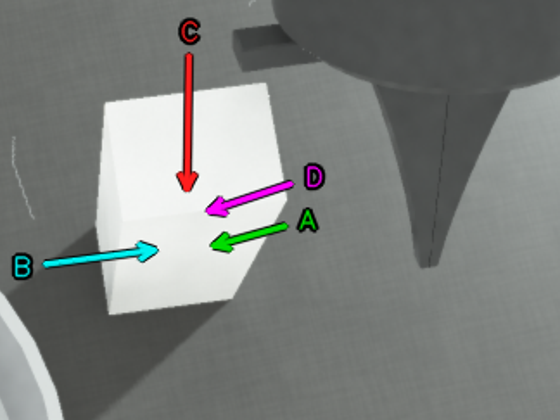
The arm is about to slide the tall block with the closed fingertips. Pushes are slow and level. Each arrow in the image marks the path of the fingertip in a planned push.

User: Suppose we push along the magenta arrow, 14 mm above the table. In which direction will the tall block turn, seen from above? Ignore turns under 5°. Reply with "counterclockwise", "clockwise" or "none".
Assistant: counterclockwise
